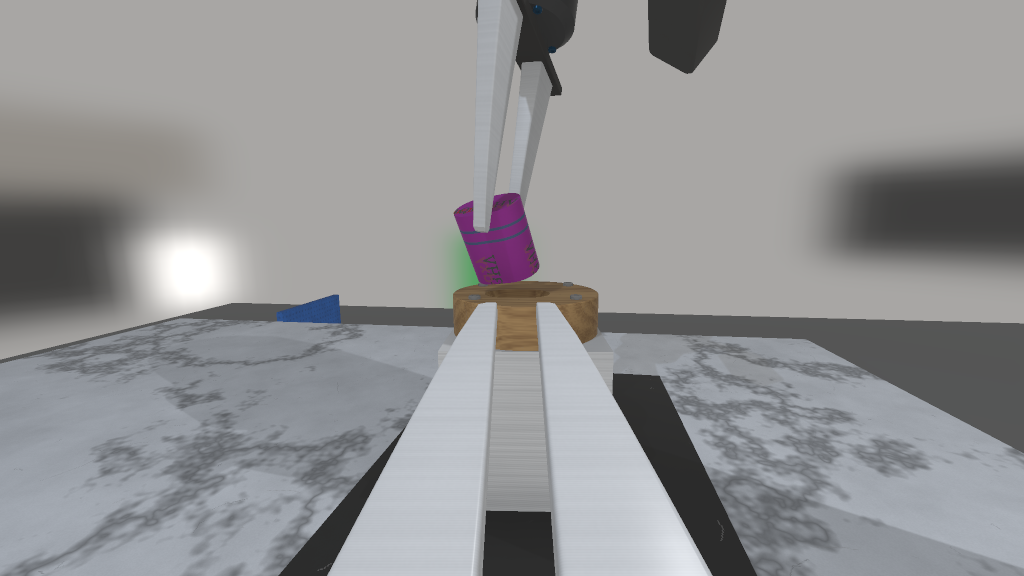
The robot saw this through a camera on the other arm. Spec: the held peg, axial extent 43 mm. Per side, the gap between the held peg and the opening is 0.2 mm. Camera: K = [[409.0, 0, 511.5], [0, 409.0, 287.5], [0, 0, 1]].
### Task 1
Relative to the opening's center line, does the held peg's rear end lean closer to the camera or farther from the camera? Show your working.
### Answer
If it were straight, the held peg would be seen about 83° from end-on
It's seen about 63° from end-on
Its rear end leans 83 - 63 = 20° closer to the camera, so its lower end points farther from the camera
Answer: Closer
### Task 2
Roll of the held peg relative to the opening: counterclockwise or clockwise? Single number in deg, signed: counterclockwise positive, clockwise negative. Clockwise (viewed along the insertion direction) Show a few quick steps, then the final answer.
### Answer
Across its lower end, its midline runs from [479, 274] to [538, 268]
Matched to the opening, that would run from [477, 279] to [539, 263]
So it's rolled about 17° clockwise
Answer: -17
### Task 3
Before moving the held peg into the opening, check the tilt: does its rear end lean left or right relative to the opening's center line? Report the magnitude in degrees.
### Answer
15° left
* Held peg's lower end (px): [508, 271]
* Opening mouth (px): [517, 293]
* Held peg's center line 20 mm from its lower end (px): [498, 242]
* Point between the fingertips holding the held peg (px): [496, 238]
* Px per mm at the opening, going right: 1.7
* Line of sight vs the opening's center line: 80°
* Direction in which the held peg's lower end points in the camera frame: [0.27, 0.83, 0.49]
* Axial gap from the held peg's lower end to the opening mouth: 13.1 mm
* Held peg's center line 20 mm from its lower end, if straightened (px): [507, 237]
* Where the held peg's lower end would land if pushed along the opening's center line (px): [508, 293]
